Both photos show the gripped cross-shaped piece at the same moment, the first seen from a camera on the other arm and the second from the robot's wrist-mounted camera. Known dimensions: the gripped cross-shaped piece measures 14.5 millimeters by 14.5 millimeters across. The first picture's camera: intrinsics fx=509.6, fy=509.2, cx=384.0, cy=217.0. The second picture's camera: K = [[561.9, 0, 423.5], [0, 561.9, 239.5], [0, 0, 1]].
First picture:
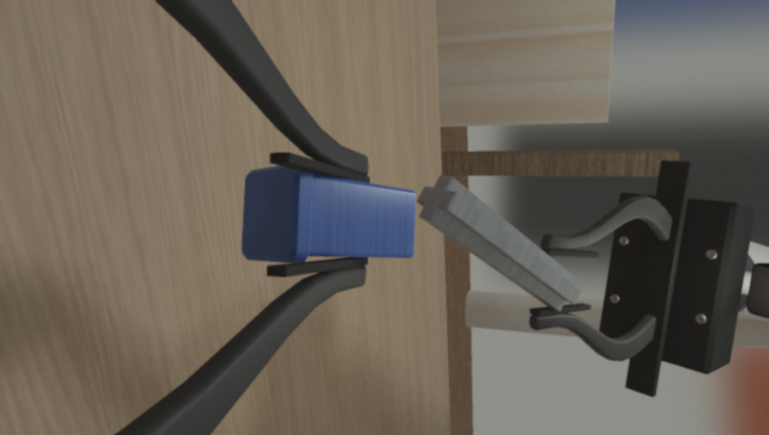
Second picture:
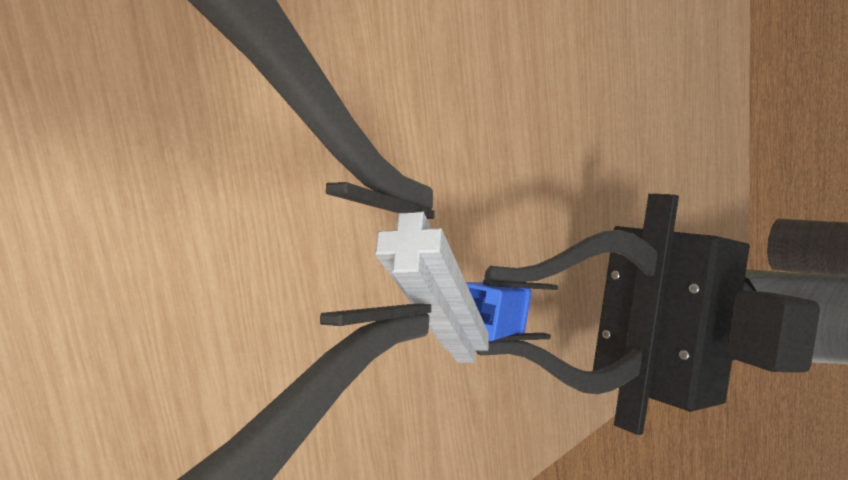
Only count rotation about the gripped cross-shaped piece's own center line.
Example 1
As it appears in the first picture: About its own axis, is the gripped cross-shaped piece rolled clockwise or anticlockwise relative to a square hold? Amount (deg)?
clockwise, 3°
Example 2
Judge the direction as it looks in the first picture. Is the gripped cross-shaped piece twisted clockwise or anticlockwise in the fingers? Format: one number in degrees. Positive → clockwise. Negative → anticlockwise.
+3
